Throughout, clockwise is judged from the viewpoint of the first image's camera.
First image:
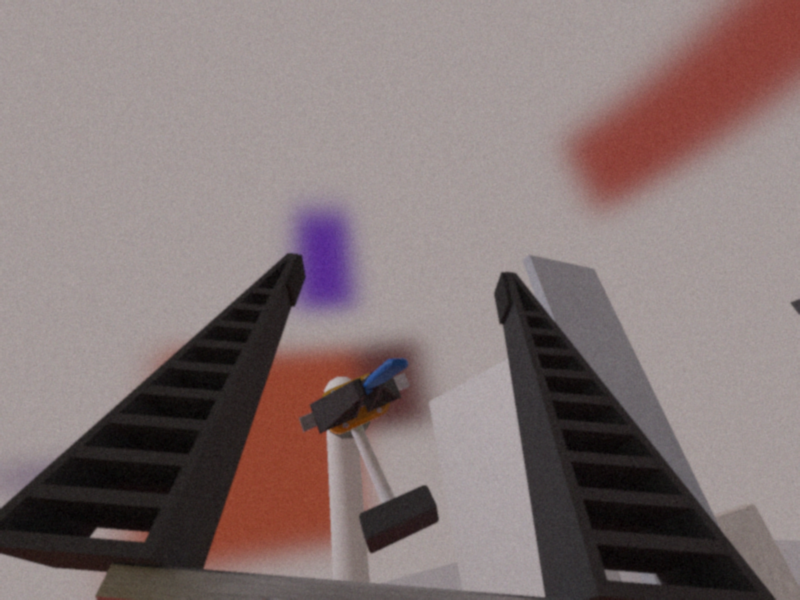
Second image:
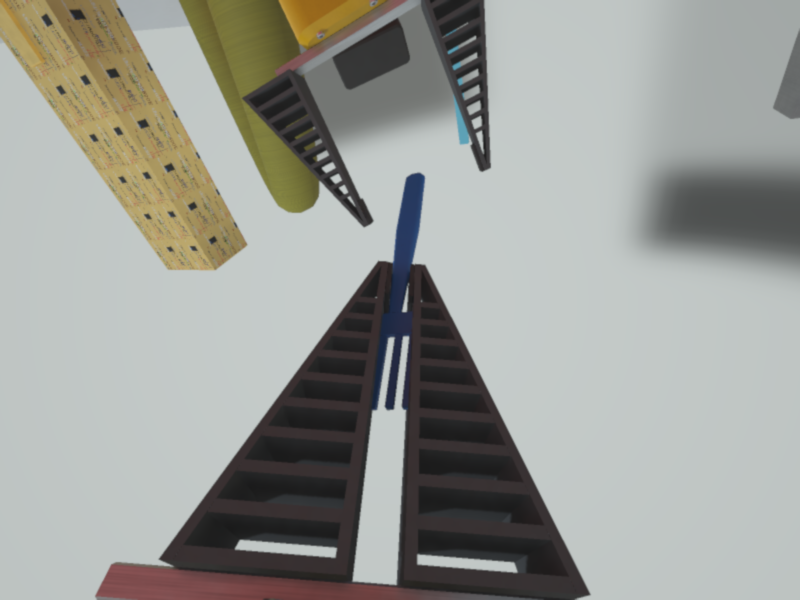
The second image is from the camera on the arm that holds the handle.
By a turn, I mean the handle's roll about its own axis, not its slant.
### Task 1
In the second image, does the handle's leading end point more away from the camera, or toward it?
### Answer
away
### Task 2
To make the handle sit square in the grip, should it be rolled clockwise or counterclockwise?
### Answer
counterclockwise
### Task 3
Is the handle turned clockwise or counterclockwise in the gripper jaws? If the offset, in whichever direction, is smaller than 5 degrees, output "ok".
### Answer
clockwise
